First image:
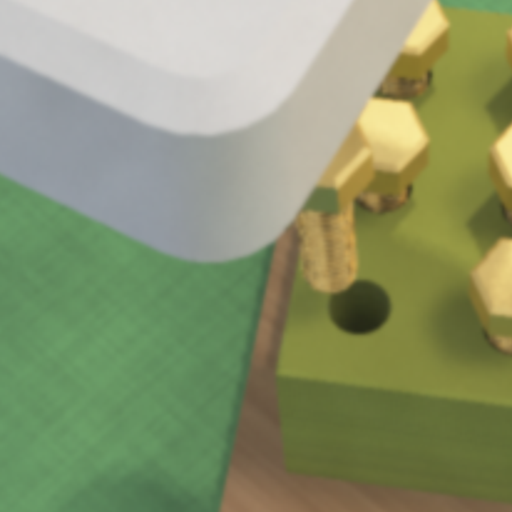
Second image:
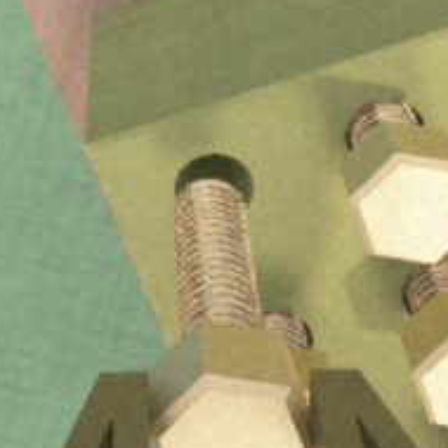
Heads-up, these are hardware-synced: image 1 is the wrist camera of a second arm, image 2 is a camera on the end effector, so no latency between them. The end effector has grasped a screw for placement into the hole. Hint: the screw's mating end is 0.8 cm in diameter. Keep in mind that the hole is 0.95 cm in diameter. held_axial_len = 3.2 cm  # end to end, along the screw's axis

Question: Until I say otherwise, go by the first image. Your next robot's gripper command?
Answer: Move the screw 4 mm right and 1 mm closer to the camera. Then slide it straight in.
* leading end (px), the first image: (330, 270)
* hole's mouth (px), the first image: (359, 306)
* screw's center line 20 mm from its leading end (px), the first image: (322, 193)
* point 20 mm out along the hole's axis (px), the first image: (357, 234)
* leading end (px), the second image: (208, 208)
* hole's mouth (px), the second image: (214, 188)
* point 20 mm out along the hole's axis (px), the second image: (229, 310)
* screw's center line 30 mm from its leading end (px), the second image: (231, 430)
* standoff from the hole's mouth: 9 mm
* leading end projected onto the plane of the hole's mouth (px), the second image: (203, 159)
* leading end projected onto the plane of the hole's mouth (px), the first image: (331, 302)
